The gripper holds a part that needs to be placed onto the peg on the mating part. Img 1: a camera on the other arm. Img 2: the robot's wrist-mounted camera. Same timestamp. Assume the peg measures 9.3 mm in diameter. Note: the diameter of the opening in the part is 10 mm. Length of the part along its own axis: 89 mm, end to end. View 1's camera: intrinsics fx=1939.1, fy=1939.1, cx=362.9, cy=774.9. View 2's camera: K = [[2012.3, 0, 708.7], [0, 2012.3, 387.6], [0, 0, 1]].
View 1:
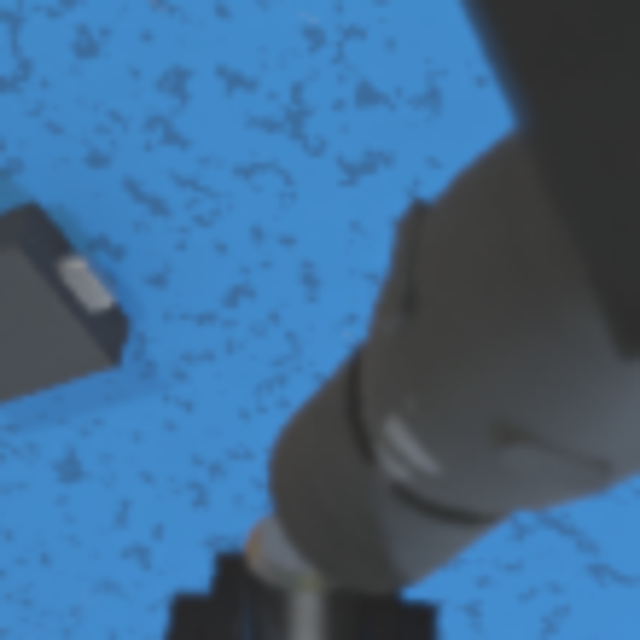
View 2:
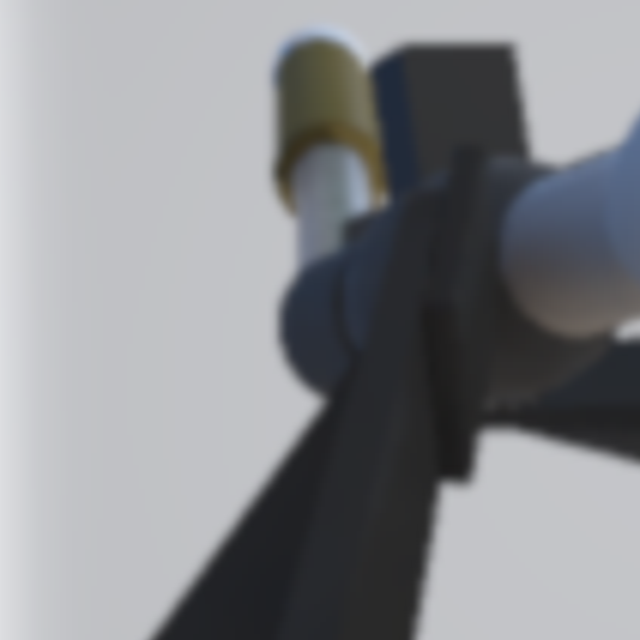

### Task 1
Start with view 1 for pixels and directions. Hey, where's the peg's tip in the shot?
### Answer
(309, 536)
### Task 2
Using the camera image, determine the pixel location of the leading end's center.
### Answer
(363, 493)
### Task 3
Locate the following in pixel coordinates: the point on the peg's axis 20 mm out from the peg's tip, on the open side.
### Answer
(310, 309)
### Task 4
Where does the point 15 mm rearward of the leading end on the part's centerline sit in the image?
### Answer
(458, 410)
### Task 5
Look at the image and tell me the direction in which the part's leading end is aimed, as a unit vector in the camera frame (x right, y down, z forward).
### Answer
[-0.40, 0.22, 0.89]
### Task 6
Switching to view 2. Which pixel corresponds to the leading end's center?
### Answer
(350, 329)
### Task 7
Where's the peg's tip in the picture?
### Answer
(346, 351)
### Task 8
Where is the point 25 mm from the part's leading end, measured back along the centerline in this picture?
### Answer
(464, 291)
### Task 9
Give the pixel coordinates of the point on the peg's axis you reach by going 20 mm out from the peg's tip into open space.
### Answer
(353, 426)
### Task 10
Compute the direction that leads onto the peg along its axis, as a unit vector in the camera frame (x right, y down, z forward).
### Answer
[-0.20, -0.35, 0.92]
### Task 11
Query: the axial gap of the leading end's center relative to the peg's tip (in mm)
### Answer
4.8
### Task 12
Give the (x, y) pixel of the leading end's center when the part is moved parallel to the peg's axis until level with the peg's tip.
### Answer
(349, 313)
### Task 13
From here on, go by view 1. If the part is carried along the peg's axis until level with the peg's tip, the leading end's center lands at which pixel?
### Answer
(362, 544)
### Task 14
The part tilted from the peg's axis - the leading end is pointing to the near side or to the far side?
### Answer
Far side
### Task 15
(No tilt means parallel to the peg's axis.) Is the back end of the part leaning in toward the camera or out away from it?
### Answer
toward
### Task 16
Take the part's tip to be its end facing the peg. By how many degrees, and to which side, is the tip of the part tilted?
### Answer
22° to the left
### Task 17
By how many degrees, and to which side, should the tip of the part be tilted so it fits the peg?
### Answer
22° to the right
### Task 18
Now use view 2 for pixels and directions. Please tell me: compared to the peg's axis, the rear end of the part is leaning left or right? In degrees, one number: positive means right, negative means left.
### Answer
23
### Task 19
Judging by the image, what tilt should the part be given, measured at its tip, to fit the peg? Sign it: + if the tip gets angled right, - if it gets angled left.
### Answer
23°
